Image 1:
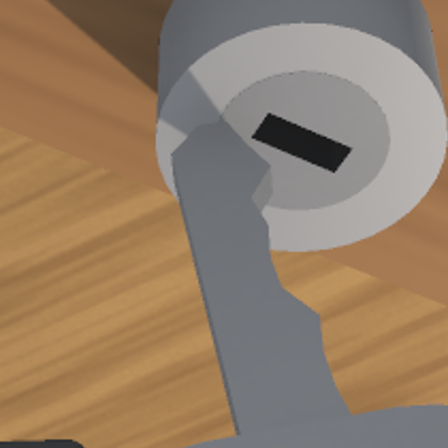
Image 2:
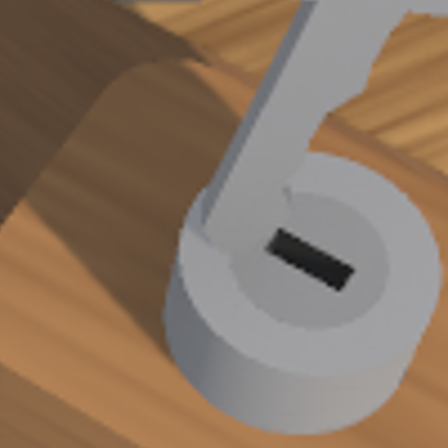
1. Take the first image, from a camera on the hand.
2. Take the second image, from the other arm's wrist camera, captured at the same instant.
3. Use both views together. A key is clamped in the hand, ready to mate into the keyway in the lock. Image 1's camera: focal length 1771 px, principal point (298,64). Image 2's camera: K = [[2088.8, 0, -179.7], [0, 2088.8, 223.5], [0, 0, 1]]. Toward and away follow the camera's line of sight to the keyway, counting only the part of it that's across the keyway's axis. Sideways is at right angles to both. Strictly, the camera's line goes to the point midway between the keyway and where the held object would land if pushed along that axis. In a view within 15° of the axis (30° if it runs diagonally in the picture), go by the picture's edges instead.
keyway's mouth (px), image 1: (302,142)
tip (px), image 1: (213,137)
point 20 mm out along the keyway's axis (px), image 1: (315,340)
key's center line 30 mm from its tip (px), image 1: (296,423)
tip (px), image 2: (231,241)
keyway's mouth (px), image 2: (309,259)
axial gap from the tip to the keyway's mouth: 0.4 mm
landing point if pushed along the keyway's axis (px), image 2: (230,243)
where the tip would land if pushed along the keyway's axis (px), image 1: (213,133)
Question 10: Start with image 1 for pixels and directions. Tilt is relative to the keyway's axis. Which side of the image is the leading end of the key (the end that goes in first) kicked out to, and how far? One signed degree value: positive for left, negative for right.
9°
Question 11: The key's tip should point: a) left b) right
b
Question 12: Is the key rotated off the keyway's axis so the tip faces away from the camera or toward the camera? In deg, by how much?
away, 4°
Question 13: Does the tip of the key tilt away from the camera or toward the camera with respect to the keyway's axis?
away
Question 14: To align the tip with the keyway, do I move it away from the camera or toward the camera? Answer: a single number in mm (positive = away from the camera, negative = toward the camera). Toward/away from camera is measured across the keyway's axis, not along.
1.1
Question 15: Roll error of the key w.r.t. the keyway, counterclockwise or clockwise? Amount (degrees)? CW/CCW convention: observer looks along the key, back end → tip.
counterclockwise, 32°
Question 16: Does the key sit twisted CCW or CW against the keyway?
It sits twisted 32° CCW.
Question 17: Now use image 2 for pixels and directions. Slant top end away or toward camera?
toward
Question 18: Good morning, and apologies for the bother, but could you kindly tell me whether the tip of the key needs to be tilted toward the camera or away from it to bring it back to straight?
Away
